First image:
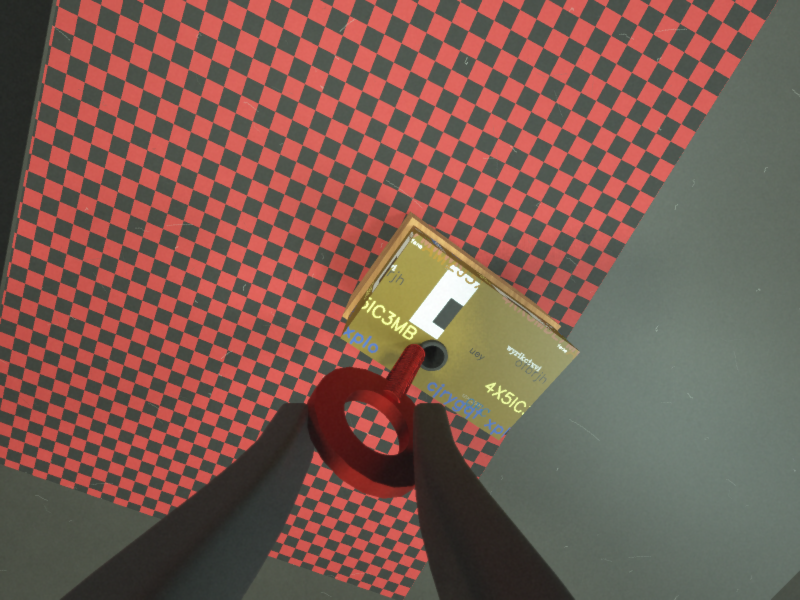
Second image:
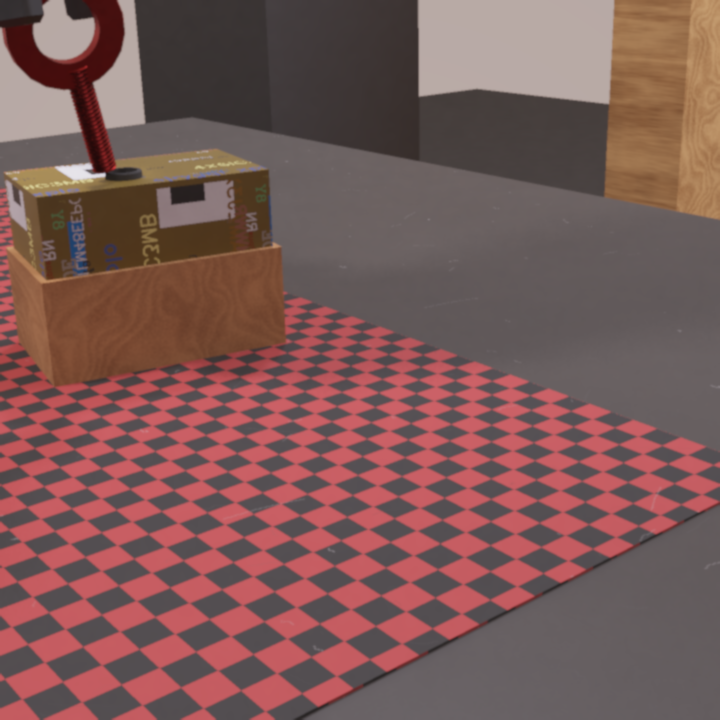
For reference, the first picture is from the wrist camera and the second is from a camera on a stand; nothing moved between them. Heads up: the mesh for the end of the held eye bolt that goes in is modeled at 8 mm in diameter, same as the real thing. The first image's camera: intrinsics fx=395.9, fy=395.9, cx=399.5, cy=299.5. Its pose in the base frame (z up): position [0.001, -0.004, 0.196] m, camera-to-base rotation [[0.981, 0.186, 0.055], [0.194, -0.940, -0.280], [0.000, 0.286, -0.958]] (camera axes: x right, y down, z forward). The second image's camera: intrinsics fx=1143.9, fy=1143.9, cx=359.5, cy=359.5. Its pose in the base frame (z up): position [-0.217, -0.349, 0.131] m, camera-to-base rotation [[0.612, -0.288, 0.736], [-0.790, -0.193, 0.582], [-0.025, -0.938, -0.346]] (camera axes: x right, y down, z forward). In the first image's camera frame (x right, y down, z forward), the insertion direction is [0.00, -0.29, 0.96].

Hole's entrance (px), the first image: [431, 357]
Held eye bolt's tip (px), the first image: [414, 353]
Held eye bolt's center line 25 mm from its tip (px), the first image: [395, 387]
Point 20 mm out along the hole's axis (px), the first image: [436, 383]
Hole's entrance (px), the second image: [123, 170]
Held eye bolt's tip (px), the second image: [104, 168]
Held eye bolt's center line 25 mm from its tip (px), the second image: [83, 94]
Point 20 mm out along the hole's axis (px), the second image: [117, 107]
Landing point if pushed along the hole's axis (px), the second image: [105, 173]
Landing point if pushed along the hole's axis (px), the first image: [414, 351]

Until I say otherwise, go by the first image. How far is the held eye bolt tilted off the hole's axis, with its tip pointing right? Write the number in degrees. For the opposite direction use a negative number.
16

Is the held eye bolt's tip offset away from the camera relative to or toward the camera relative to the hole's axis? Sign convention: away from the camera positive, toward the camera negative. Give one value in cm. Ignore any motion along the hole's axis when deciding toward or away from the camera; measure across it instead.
-0.31

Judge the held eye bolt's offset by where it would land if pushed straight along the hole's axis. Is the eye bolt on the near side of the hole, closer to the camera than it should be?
Yes

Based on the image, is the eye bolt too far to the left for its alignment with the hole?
Yes
